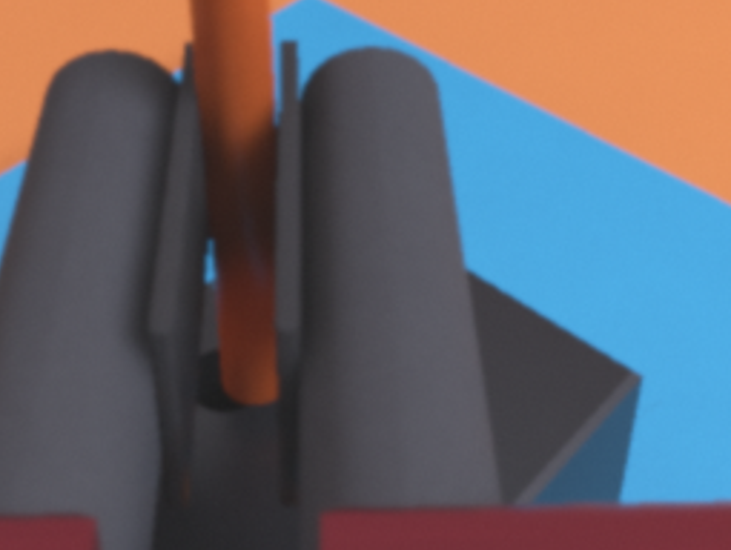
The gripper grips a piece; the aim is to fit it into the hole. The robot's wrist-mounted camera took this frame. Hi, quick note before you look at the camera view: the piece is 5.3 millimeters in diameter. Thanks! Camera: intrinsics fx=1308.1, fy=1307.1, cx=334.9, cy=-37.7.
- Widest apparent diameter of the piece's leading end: 69 px
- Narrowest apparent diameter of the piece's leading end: 51 px
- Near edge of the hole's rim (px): (227, 412)
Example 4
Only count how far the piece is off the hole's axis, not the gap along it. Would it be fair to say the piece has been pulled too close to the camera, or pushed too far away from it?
pulled
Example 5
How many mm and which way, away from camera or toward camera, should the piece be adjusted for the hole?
2 mm away from the camera.
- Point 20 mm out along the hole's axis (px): (214, 187)
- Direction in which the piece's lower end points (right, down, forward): [0.02, 0.87, 0.48]
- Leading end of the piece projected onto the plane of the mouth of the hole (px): (257, 396)
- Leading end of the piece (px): (256, 377)
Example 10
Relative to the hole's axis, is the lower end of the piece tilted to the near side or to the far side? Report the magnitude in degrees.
3° to the near side
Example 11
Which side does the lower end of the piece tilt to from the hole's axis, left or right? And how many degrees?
1° right
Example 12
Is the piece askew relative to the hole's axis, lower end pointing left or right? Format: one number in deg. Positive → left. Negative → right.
-1
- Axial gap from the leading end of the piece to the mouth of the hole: 0.2 cm
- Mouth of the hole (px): (226, 379)
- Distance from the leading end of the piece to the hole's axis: 0.3 cm
